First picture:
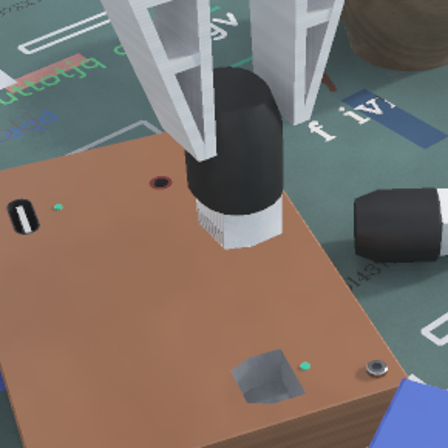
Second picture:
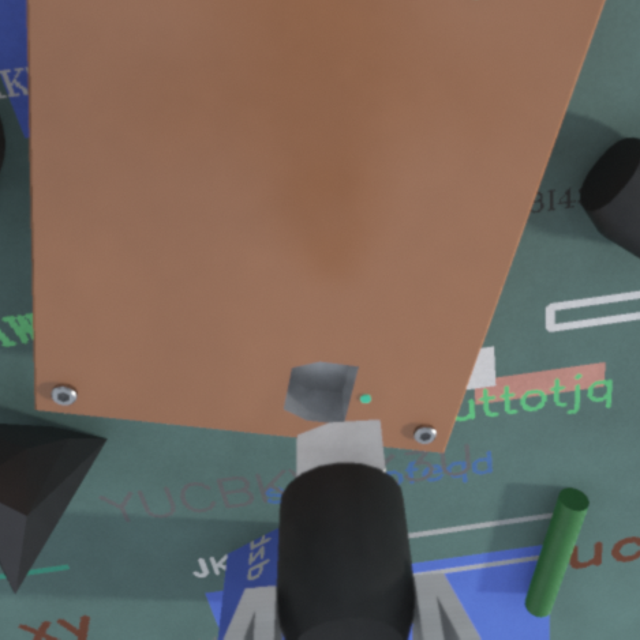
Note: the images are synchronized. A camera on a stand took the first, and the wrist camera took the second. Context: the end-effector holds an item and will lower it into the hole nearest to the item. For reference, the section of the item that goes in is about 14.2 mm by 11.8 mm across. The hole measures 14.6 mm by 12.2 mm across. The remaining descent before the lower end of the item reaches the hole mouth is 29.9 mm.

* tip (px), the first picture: (237, 225)
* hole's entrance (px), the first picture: (266, 378)
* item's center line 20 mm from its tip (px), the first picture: (232, 139)
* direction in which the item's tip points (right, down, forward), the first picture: [0.00, 0.66, 0.75]
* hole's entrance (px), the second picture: (319, 392)
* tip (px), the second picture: (339, 456)
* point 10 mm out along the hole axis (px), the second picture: (320, 429)
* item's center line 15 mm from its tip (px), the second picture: (343, 542)
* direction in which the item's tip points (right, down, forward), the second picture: [-0.08, -0.56, 0.83]
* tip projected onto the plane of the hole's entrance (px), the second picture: (334, 335)
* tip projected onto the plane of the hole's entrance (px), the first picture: (245, 336)

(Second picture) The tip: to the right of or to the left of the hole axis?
right

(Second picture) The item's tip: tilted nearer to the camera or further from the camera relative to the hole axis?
nearer

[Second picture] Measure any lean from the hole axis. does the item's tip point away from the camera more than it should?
no

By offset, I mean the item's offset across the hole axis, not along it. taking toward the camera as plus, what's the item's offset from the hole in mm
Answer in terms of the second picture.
+13 mm

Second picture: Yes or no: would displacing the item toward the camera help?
No

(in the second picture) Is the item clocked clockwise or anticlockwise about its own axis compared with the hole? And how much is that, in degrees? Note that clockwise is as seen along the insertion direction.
13 degrees anticlockwise

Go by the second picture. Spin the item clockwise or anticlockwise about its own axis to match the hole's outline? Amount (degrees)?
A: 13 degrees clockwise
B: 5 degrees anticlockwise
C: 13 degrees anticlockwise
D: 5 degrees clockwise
A

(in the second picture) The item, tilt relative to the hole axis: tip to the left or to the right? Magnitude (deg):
0 degrees

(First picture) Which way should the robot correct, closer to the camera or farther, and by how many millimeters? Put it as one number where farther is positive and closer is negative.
-13 mm
